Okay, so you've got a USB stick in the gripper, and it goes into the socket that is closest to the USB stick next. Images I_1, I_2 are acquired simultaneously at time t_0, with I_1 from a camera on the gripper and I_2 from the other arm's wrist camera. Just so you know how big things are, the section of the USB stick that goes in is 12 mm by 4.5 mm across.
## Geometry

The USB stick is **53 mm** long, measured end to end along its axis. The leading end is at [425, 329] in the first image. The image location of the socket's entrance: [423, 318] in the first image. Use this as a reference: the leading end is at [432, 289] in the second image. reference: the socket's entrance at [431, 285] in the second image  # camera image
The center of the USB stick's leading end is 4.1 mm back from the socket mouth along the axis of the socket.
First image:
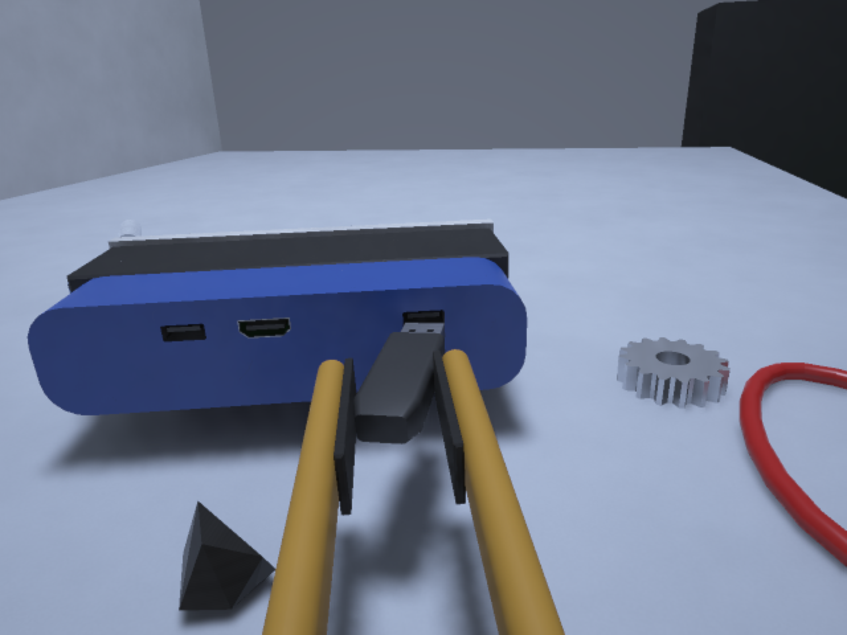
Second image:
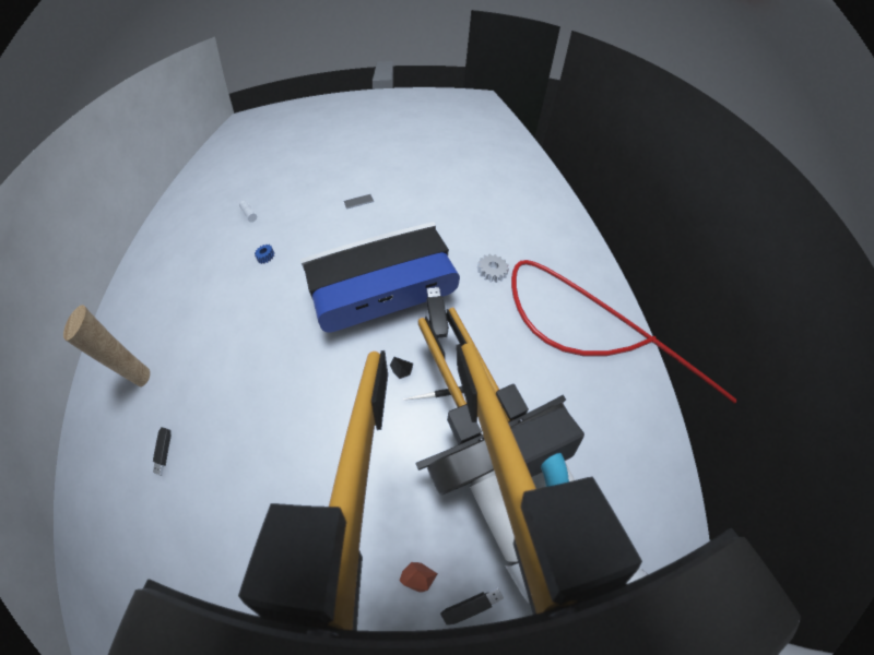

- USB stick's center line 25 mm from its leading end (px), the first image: [407, 368]
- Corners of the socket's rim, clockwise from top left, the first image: [402, 312], [444, 309], [444, 325], [403, 328]
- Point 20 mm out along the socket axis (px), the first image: [429, 346]
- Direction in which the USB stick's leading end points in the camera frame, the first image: [0.18, -0.39, 0.90]
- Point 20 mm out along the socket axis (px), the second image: [439, 300]
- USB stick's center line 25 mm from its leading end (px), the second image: [436, 310]
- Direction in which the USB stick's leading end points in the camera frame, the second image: [-0.15, -0.86, 0.49]
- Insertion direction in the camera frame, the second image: [-0.39, -0.79, 0.46]
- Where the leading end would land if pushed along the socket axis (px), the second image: [431, 286]
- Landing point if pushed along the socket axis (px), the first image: [424, 324]

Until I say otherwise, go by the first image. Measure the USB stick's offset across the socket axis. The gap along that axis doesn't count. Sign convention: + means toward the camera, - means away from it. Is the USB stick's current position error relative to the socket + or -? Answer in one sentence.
The error is -.

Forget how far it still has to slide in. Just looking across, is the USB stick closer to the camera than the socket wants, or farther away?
farther away

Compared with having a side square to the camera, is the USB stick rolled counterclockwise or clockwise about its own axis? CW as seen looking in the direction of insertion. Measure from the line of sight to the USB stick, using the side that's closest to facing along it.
Counterclockwise

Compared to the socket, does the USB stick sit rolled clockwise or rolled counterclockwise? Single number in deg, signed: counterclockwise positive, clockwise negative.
1

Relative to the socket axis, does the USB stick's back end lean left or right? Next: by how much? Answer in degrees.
Left, 15°

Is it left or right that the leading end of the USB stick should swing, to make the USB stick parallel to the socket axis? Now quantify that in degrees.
Left, 15°
